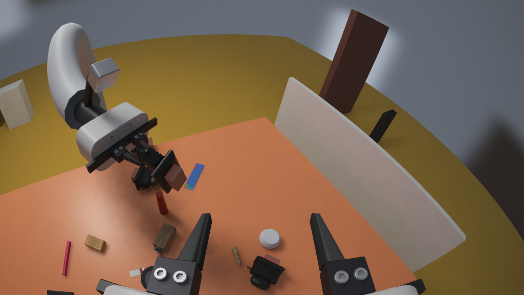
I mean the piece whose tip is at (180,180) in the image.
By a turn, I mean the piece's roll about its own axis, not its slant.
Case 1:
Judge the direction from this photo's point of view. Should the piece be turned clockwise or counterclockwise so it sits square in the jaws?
clockwise
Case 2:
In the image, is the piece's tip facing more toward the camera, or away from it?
toward
